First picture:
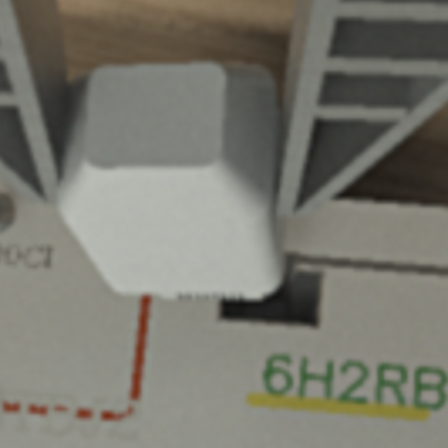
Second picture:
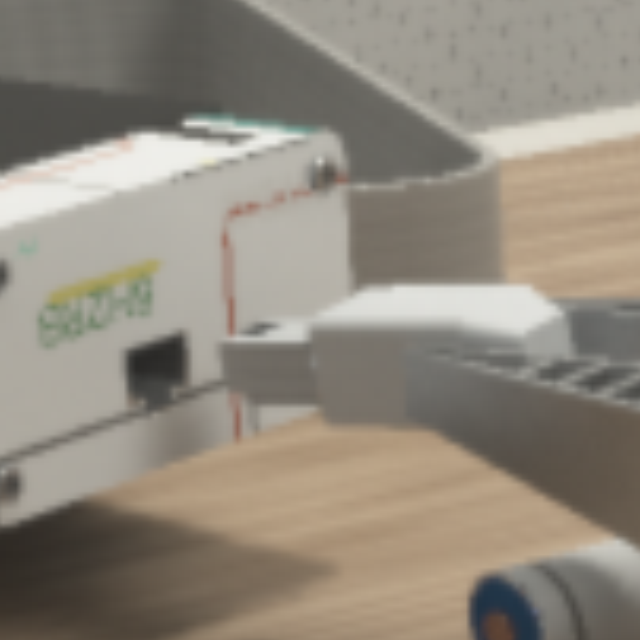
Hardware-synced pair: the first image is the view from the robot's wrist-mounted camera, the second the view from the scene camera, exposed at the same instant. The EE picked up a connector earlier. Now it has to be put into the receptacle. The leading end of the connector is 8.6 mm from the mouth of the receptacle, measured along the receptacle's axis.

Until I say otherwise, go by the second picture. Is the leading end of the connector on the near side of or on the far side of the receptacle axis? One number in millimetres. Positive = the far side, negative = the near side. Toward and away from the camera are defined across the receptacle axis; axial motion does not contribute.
6.2
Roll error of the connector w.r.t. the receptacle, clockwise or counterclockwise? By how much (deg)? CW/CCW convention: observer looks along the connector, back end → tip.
Counterclockwise, 2 degrees
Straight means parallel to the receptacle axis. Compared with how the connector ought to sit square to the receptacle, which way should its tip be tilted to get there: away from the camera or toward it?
Away from the camera
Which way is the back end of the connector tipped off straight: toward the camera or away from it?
The back end is tipped away from the camera.
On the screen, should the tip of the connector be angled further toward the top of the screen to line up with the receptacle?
Yes
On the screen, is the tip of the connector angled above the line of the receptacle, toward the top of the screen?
No
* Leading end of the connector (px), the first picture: [213, 271]
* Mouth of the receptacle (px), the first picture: [270, 295]
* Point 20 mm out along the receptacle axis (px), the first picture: [283, 221]
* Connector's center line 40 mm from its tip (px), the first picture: [159, 128]
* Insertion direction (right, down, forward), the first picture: [0.05, 0.23, 0.97]
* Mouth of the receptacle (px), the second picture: [157, 367]
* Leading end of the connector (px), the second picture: [245, 356]
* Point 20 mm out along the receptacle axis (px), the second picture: [283, 392]
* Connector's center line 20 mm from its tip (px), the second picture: [384, 356]
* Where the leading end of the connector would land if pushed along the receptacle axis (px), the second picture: [192, 346]
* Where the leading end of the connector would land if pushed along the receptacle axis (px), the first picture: [212, 300]
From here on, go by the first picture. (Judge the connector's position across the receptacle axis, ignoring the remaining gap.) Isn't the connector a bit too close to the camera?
Yes
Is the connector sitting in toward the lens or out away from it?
in
